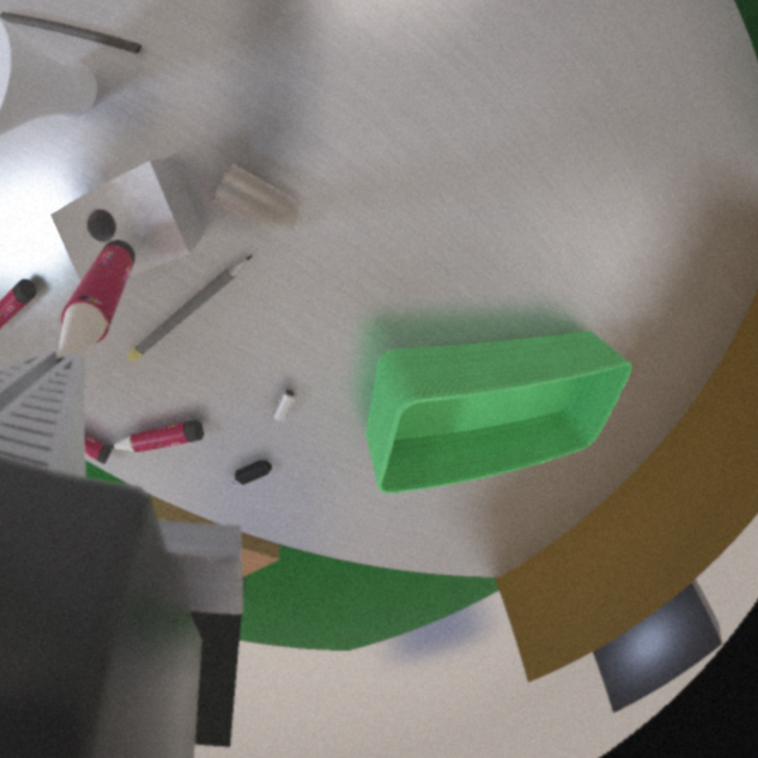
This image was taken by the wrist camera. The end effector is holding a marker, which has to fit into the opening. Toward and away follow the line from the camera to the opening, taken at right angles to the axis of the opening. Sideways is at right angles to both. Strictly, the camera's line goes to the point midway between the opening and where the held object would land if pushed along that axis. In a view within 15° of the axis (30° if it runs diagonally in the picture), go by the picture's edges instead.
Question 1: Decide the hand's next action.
Tilt the marker's tail end 8° up in the image and 11° away from the camera, pivoting on its leading end. Shift the marker 19.1 mm up in the image and 9.5 mm away from the camera. Then push it straight in.
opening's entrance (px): (100, 226)
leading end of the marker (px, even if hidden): (118, 255)
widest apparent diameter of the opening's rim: 33 px
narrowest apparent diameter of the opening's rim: 28 px
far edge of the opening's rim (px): (89, 234)
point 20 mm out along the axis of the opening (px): (83, 235)
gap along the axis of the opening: 15.7 mm
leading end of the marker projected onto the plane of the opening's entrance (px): (130, 247)
